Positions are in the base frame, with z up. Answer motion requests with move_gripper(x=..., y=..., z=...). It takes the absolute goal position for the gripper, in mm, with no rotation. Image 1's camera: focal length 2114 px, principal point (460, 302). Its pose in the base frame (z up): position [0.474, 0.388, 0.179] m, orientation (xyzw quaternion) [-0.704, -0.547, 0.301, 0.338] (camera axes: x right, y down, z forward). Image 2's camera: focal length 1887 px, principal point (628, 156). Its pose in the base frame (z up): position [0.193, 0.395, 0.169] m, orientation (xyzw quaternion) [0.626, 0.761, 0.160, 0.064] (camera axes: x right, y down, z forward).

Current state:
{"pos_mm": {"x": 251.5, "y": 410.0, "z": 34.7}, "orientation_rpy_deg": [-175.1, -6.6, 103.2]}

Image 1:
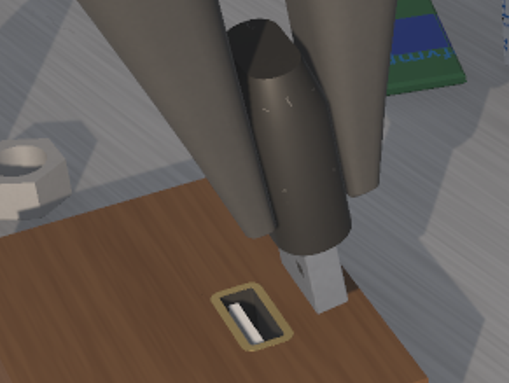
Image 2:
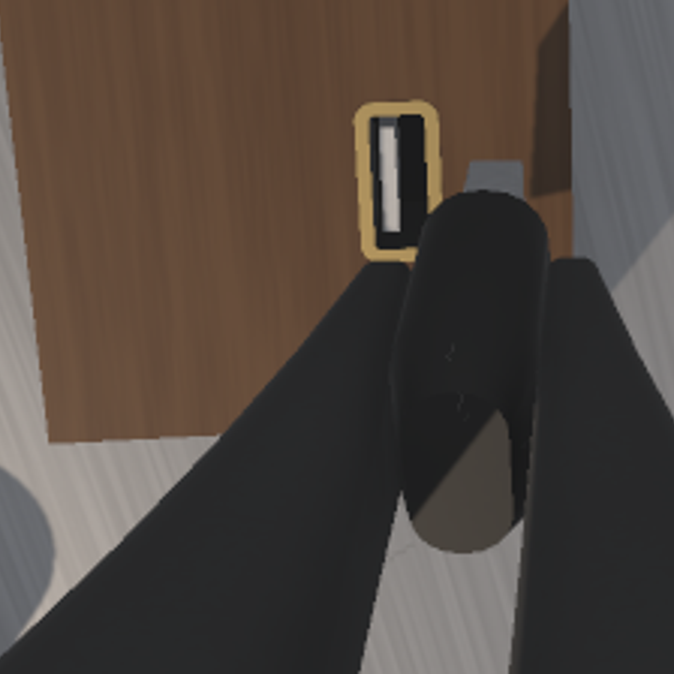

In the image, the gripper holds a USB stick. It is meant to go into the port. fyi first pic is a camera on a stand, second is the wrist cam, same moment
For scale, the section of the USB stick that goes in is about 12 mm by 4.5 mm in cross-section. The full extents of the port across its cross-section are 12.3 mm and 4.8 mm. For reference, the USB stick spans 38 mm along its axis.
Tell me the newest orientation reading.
[-175.1, -6.6, 103.2]
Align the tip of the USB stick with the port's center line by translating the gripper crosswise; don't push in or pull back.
move_gripper(x=250.8, y=401.2, z=34.7)
